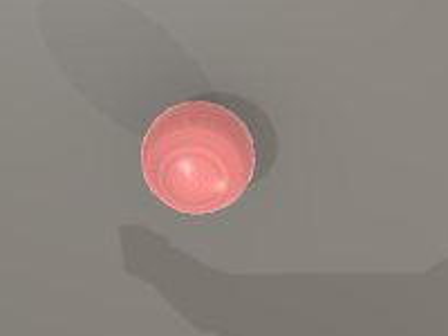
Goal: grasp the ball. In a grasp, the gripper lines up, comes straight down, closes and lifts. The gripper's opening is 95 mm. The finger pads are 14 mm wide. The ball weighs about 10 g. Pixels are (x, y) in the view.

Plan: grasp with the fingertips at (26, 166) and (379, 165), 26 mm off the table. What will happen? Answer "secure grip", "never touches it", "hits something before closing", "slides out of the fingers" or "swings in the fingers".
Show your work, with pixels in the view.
Way in: clear.
The fingers overlap it by 6 mm from their tips.
They meet a corner or a slope.
That's too steep for friction to hold.
Answer: slides out of the fingers
